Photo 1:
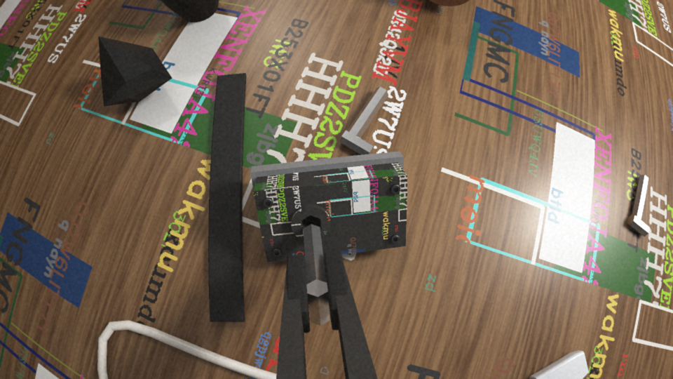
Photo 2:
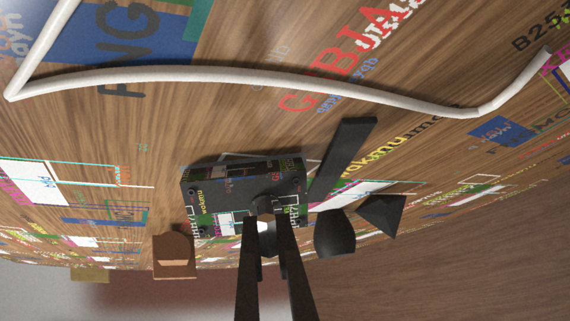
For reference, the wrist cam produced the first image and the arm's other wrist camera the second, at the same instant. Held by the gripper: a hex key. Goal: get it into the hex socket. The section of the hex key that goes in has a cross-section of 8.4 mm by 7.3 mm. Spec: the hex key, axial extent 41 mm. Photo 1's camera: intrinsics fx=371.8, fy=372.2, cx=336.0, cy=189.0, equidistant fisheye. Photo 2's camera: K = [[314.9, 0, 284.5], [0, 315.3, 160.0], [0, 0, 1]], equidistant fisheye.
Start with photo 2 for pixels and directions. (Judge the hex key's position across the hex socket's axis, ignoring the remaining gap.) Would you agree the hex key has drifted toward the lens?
Yes

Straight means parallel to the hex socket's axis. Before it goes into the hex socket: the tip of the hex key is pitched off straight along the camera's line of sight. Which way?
Away from the lens
